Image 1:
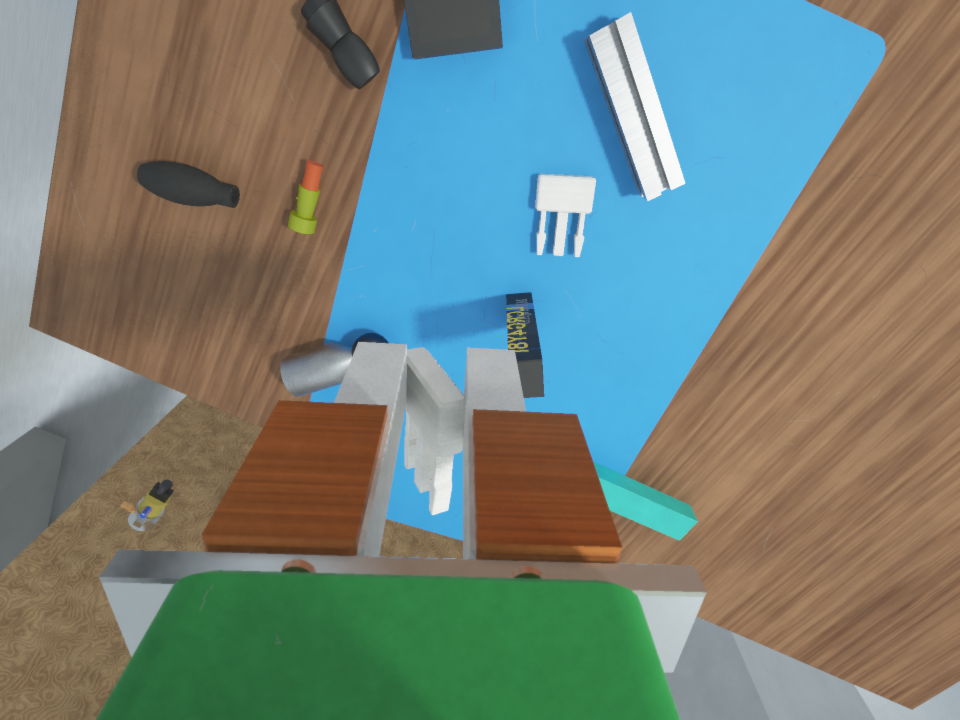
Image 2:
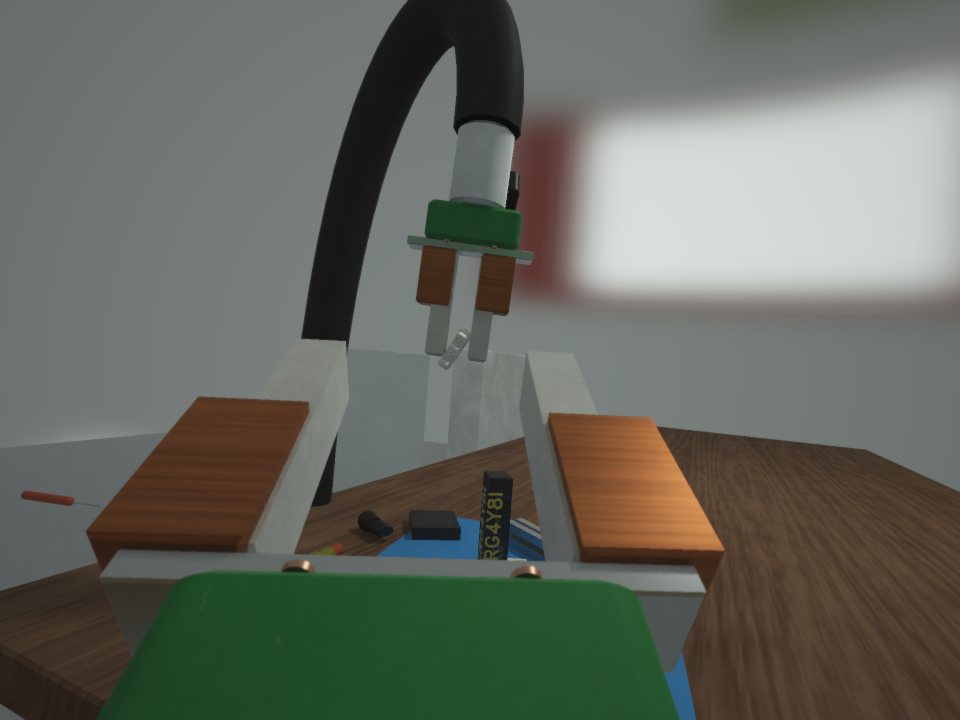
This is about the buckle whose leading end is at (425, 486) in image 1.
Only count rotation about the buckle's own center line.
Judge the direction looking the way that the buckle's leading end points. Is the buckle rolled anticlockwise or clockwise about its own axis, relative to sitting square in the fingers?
anticlockwise
